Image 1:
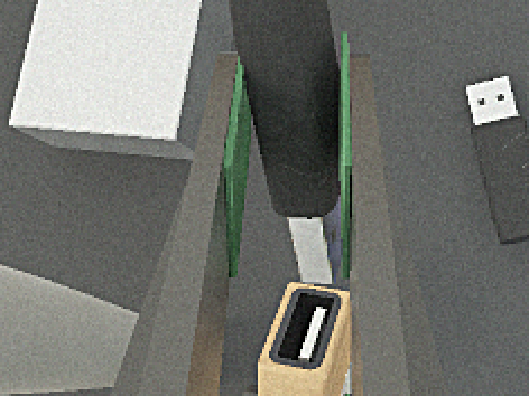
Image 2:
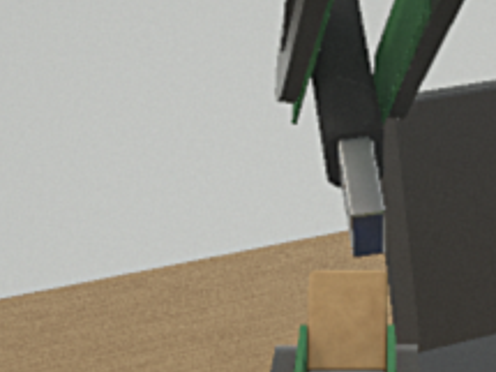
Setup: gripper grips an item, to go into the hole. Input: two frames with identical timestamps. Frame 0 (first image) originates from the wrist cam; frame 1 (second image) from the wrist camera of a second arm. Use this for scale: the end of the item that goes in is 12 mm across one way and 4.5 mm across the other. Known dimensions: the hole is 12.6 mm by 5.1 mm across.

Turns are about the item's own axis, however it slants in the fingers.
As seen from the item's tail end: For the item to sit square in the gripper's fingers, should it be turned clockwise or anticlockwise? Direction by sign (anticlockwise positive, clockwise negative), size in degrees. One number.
14
